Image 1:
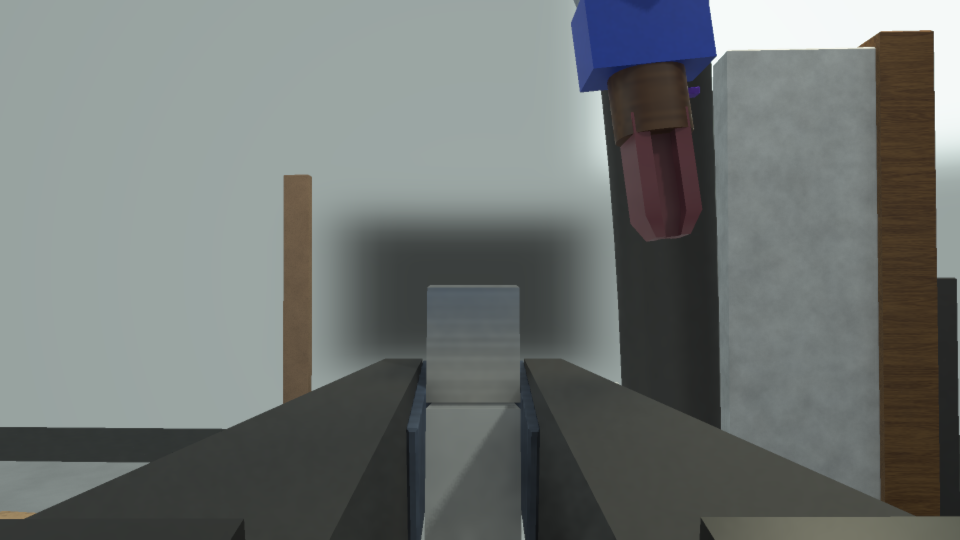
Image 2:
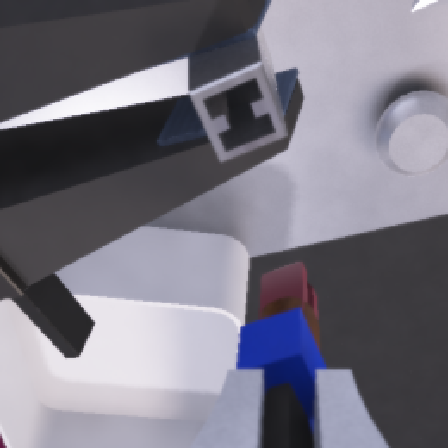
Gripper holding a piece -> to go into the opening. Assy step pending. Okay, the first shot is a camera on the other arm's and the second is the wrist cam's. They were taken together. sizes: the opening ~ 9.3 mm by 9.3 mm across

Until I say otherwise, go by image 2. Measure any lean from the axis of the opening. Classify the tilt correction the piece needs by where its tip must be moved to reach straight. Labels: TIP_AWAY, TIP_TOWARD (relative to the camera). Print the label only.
TIP_TOWARD
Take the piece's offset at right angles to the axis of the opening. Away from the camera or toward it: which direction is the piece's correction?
Toward the camera.
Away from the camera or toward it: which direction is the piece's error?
Away from the camera.
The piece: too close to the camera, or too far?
Too far
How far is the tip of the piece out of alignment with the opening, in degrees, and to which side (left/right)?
6 degrees, right
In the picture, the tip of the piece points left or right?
right
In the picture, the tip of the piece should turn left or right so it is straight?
left
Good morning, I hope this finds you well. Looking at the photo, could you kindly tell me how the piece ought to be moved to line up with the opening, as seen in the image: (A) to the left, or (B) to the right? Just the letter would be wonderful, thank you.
A
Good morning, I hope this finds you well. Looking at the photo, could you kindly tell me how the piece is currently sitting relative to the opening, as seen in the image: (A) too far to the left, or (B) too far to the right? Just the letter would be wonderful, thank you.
B
